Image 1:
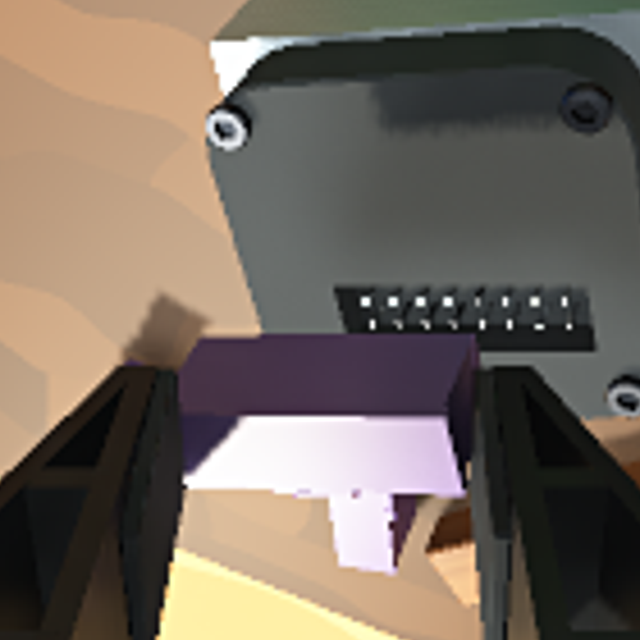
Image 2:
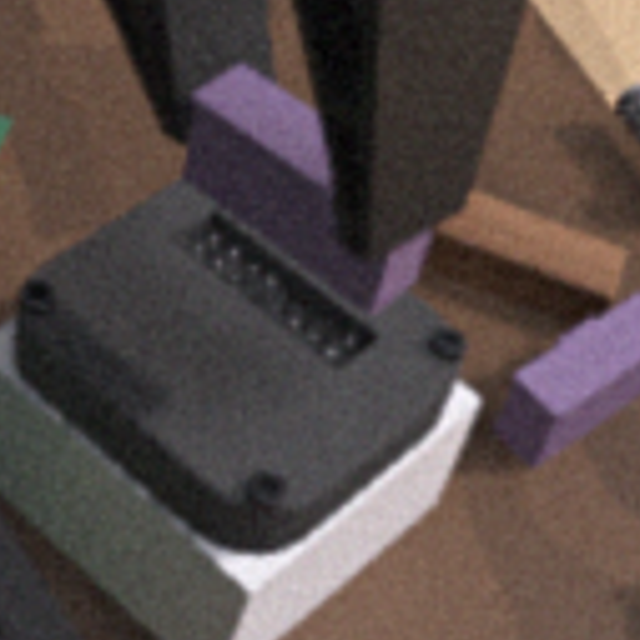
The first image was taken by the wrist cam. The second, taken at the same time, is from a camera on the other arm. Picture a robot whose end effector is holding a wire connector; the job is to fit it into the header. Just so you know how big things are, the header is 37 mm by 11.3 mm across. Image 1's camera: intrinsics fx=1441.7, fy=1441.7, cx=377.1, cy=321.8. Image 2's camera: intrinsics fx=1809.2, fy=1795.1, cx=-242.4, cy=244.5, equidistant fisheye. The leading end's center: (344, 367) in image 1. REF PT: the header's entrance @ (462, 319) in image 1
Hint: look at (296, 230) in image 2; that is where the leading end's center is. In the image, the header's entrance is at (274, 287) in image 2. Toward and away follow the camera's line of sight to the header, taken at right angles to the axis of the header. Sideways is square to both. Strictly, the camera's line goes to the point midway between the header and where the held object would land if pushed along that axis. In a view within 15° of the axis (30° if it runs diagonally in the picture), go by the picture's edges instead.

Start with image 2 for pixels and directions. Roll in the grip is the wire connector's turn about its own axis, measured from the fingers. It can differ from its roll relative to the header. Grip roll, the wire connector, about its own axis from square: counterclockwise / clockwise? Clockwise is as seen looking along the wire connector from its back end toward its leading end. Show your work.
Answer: Across its leading end, its midline runs from (204, 164) to (392, 300)
Square in the fingers, that would run from (225, 154) to (371, 312)
So it's rolled about 14° counterclockwise
So: counterclockwise
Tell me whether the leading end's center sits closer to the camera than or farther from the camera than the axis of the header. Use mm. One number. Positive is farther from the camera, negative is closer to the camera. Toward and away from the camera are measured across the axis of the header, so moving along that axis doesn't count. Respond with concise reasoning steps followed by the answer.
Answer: Image 2: leading end at (296, 230), header at (274, 287)
Image 1: leading end at (344, 367), header at (462, 319)
Let g be the gap along the axis, d the offset away from image 2's camera, and s the offset to the right in image 2
s ≈ 0.9 mm
In image 2 it looks 8.9 mm out along the axis: 0.71 g + 0.71 d = 8.9
In image 1 it looks -11.1 mm across the axis (right is positive): 0.86 d - 0.51 s = -11.1
Solving: g = 24.9 mm, d = -12.4 mm
So: -12.4
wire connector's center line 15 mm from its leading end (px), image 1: (304, 445)
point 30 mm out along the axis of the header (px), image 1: (401, 458)
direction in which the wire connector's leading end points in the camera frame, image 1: [0.29, -0.58, 0.76]
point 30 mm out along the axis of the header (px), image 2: (311, 151)
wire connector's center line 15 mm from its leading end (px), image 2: (316, 155)
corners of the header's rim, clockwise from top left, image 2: (169, 238), (214, 208), (382, 337), (338, 371)
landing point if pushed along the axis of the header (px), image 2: (264, 342)
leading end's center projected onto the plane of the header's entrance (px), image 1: (401, 258)
